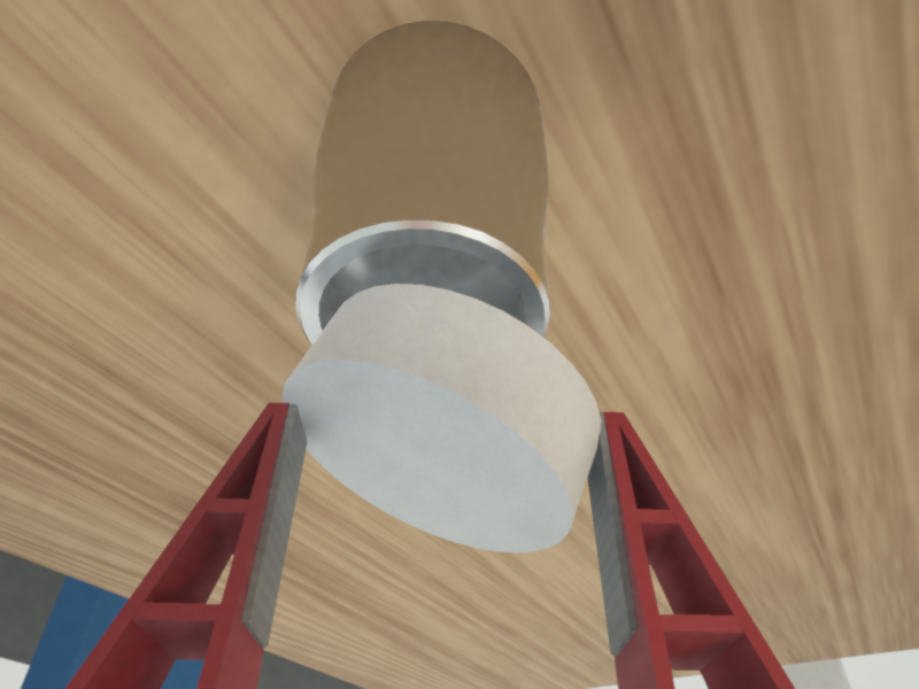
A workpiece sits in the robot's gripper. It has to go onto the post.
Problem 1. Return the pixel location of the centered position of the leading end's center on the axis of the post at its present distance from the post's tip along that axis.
(419, 373)
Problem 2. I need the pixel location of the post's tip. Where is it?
(423, 324)
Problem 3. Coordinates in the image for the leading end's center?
(459, 392)
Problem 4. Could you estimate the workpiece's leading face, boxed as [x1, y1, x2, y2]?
[332, 283, 600, 476]
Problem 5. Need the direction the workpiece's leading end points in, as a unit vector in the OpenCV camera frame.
[0.39, -0.71, 0.58]
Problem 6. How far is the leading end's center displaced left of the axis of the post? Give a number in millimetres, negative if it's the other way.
-7.5
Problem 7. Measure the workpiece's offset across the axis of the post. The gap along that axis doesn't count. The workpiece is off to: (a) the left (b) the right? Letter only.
b
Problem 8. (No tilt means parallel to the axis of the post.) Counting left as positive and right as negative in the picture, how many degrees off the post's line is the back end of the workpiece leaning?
22°
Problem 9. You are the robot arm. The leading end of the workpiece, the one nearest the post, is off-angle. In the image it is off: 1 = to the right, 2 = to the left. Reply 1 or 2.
1
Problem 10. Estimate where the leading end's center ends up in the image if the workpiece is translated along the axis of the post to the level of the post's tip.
(459, 342)
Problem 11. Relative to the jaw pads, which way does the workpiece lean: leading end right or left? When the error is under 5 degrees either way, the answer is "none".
Right
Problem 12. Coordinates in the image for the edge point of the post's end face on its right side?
(543, 329)
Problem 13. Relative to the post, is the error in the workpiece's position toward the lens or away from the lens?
Away from the lens
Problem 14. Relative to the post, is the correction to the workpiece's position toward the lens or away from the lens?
Toward the lens
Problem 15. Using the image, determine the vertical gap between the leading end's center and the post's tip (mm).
12.5
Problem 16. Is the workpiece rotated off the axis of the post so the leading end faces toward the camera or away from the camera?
Toward
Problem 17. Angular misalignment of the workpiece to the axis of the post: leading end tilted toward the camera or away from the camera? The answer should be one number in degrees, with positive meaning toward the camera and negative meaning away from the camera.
3
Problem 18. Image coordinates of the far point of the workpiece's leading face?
(455, 461)
